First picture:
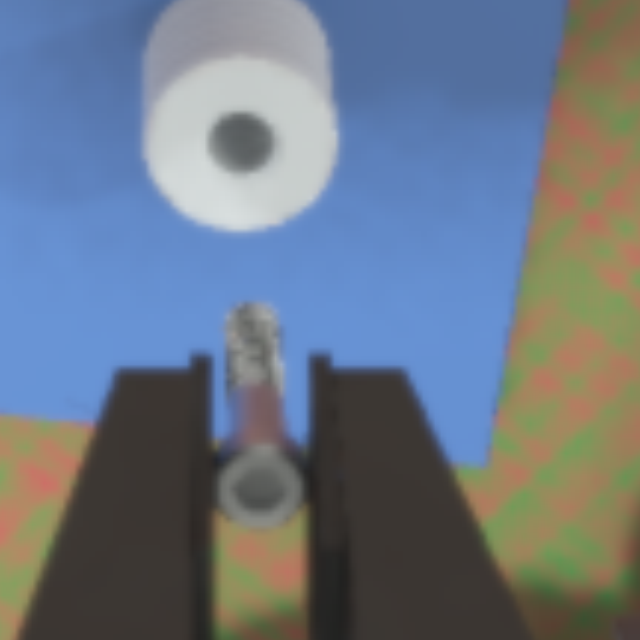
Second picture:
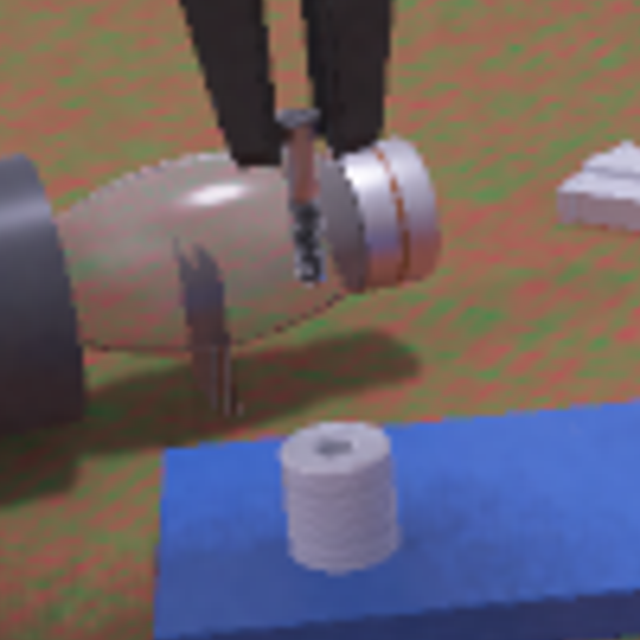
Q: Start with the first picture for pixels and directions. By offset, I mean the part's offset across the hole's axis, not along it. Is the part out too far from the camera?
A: Yes
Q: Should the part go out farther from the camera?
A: No
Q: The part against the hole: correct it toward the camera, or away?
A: toward the camera
